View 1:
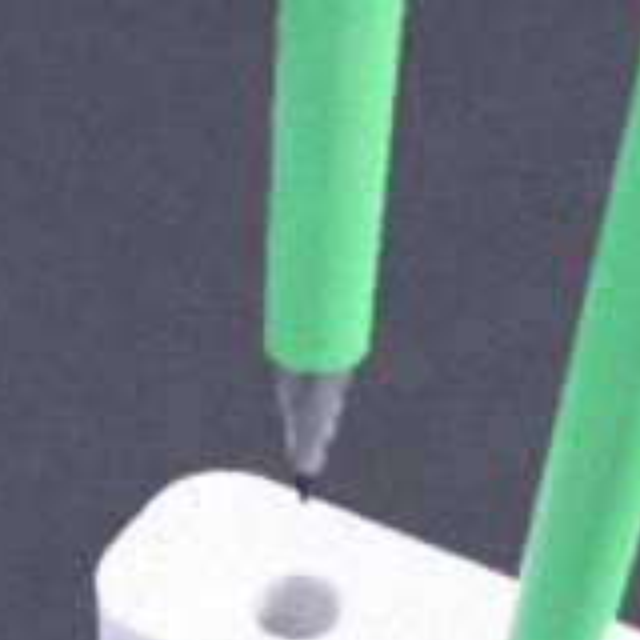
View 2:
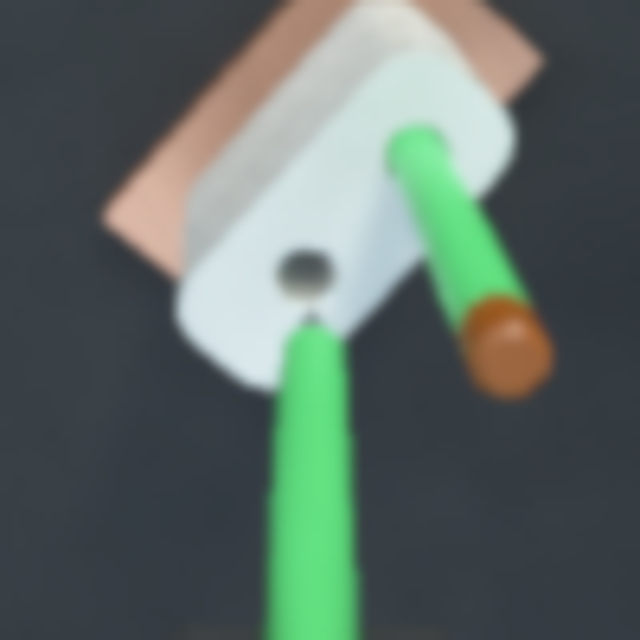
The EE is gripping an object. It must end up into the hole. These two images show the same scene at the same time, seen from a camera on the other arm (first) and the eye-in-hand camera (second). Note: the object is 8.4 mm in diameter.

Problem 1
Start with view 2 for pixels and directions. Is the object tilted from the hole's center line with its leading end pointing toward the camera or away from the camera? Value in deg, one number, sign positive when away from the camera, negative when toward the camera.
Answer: 1

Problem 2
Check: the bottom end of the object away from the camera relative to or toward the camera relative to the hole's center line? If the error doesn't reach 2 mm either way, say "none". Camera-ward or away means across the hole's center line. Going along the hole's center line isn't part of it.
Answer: none

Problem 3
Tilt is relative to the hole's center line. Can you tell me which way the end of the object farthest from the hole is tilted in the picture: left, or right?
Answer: Left
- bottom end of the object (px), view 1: (303, 502)
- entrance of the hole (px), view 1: (295, 601)
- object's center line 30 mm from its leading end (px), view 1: (328, 167)
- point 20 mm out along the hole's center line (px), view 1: (309, 429)
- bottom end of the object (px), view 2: (311, 308)
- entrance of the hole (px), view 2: (305, 277)
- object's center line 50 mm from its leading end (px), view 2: (311, 478)
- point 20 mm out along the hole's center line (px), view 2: (314, 330)
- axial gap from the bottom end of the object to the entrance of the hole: 12.2 mm
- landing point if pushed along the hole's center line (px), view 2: (306, 277)
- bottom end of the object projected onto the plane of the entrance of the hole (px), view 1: (295, 602)
